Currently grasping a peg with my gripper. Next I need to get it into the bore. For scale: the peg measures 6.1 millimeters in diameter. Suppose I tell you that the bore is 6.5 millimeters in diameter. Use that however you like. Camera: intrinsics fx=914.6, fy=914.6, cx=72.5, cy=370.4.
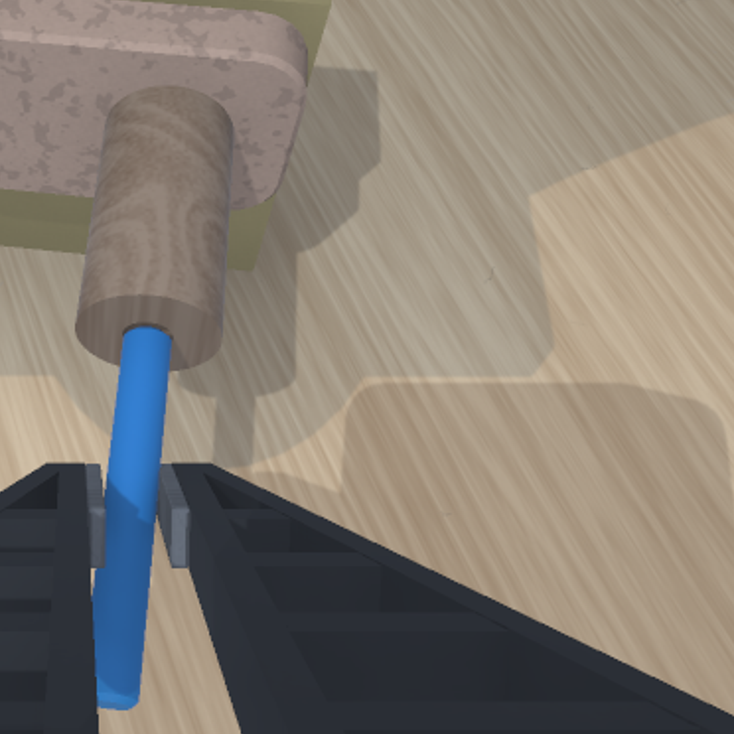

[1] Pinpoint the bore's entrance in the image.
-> [147, 335]
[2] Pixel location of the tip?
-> [147, 336]
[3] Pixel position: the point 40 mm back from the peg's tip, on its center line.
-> [113, 657]
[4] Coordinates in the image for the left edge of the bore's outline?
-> [122, 333]
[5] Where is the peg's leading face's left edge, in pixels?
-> [129, 334]
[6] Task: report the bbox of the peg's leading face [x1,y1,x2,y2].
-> [129, 326, 166, 345]
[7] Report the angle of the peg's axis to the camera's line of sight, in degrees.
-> 59 deg
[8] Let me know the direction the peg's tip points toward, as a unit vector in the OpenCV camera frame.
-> [0.13, -0.87, 0.48]
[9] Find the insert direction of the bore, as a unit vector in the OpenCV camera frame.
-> [0.13, -0.87, 0.48]
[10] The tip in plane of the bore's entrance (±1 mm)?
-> yes
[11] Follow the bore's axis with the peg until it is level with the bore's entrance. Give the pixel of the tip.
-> [148, 335]
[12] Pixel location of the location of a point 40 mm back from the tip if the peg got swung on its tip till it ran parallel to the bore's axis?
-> [114, 657]
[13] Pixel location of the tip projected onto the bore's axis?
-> [147, 337]
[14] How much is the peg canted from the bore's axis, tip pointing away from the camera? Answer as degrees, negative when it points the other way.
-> 0
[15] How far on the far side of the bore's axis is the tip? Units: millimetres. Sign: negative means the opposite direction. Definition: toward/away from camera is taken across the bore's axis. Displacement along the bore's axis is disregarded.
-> -0.2
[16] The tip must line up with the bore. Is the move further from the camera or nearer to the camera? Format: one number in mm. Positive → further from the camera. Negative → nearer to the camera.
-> 0.2
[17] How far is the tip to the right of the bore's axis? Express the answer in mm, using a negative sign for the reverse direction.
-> 0.0
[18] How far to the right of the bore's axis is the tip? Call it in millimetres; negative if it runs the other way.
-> 0.0
